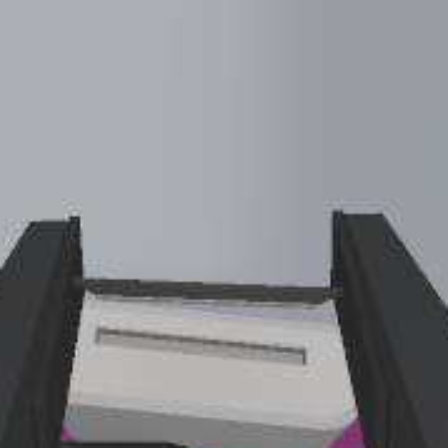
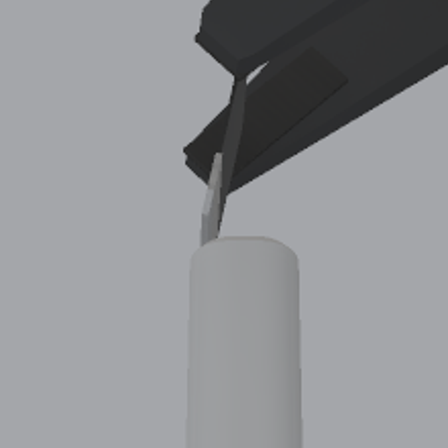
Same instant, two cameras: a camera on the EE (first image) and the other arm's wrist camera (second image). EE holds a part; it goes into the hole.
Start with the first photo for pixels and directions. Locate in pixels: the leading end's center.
(207, 301)
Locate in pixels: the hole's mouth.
(200, 345)
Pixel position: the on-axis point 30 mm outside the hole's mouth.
(203, 292)
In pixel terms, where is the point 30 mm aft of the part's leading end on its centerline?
(207, 288)
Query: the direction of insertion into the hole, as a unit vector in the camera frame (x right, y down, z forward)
[0.00, 0.37, 0.93]
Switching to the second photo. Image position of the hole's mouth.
(230, 311)
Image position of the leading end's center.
(203, 261)
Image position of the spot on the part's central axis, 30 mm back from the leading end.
(240, 98)
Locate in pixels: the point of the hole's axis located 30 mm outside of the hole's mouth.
(231, 138)
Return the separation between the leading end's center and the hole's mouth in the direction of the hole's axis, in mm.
9 mm
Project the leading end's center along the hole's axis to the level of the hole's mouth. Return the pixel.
(202, 313)
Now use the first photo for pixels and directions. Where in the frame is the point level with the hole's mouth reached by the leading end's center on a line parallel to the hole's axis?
(206, 315)
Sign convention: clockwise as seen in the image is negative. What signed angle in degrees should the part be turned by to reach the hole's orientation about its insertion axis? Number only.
-3
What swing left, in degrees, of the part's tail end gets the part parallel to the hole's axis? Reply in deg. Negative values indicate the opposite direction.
-1
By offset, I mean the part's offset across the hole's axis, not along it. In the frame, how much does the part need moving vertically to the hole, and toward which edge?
4 mm, toward the bottom edge
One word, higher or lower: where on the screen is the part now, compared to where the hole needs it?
higher
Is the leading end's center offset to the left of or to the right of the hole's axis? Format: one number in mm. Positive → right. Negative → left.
1
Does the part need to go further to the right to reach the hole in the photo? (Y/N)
N
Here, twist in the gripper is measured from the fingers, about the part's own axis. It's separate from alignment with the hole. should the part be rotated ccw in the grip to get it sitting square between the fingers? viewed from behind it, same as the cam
yes
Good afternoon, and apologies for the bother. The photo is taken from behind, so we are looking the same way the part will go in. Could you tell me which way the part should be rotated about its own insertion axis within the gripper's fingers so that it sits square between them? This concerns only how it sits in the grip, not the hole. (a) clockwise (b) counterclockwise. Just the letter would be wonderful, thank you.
b
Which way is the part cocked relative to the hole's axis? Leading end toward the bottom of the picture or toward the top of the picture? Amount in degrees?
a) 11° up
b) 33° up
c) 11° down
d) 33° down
a
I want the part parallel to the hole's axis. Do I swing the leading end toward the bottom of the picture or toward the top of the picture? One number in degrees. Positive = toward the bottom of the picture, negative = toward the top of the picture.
11
